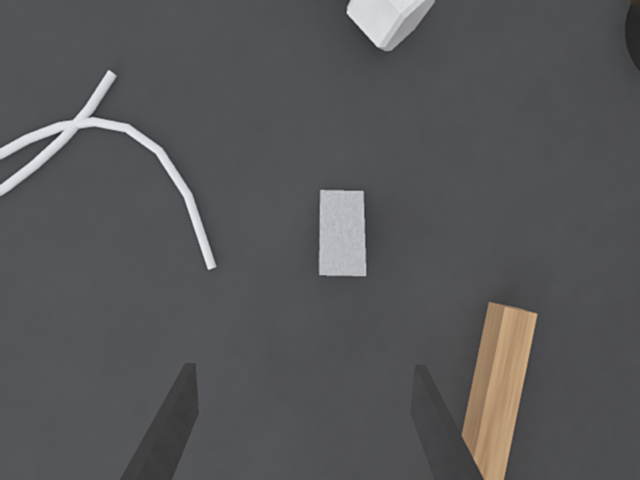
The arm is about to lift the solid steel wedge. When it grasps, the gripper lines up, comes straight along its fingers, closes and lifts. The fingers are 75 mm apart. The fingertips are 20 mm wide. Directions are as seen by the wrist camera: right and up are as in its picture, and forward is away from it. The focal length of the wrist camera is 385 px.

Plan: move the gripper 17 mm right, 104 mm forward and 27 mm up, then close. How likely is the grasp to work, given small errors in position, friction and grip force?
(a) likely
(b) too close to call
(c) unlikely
c

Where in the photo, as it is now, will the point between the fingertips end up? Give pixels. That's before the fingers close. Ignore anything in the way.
(339, 280)
